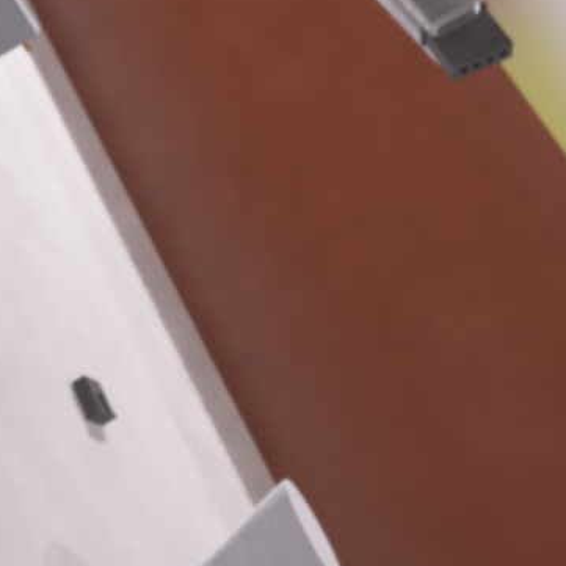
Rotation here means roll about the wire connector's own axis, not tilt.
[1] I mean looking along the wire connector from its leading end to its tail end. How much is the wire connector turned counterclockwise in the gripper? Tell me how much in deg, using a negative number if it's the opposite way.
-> -13
